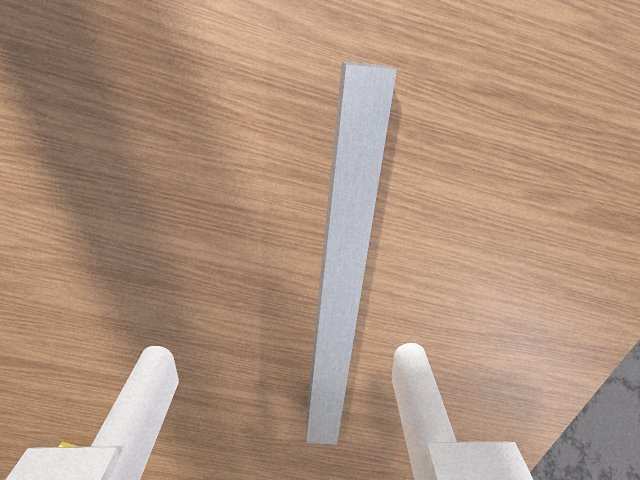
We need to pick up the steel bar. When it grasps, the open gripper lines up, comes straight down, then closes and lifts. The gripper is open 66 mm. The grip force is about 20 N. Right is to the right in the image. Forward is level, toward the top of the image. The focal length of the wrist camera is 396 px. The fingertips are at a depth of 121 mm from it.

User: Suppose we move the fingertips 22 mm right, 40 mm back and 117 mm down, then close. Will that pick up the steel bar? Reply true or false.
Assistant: true

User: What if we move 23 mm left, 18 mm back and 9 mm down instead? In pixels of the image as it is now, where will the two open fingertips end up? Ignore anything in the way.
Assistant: (127, 388) and (318, 386)

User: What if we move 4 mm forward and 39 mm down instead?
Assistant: (206, 284) and (375, 283)

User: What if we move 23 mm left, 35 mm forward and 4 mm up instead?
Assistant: (58, 277) and (315, 274)
